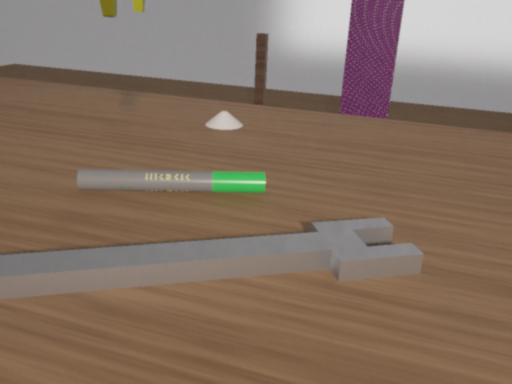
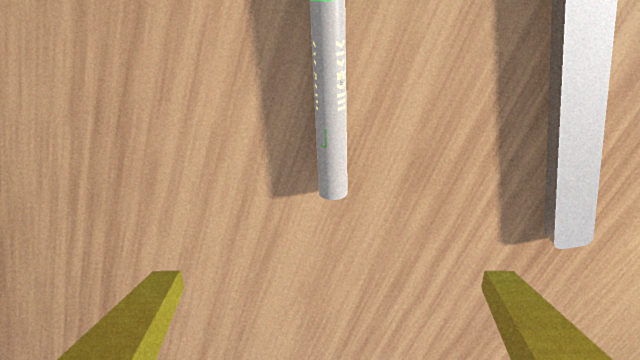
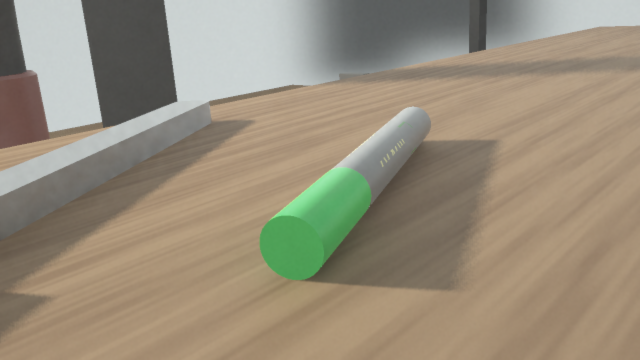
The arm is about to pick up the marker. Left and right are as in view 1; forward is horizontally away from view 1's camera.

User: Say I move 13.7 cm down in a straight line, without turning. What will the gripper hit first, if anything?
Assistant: The table
